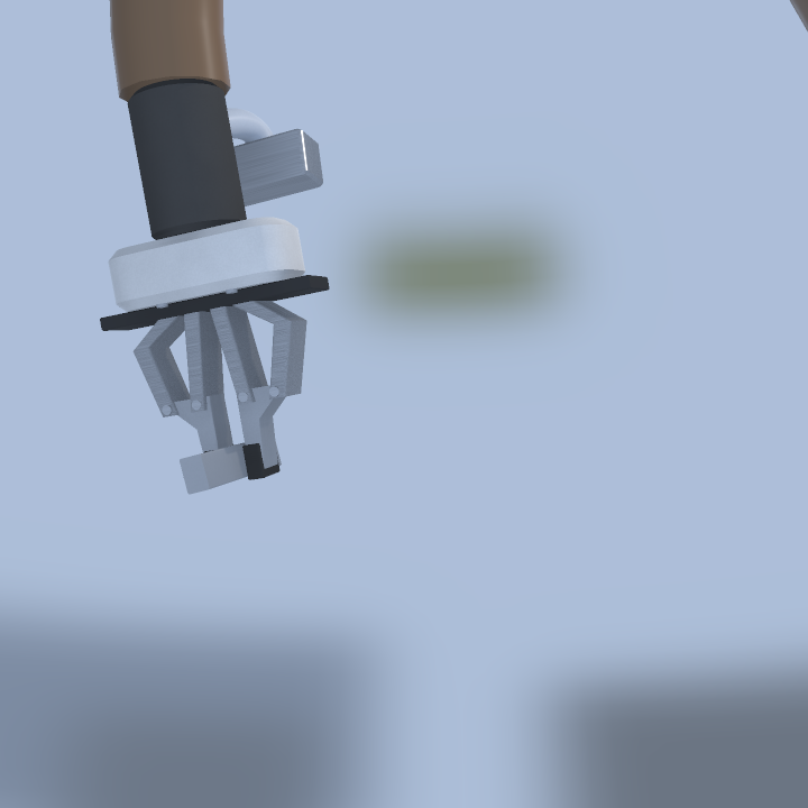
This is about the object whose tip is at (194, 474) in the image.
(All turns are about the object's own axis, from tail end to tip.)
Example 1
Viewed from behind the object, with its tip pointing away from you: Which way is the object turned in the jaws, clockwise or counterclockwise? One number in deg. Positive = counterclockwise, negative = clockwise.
-5.2
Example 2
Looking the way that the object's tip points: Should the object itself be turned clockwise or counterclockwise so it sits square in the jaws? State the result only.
Counterclockwise
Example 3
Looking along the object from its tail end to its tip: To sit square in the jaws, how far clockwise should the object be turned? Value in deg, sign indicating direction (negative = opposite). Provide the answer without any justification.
-5.2
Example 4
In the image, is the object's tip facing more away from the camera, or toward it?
Toward
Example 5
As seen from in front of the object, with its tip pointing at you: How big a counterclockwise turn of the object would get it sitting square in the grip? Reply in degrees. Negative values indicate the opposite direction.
-5.2
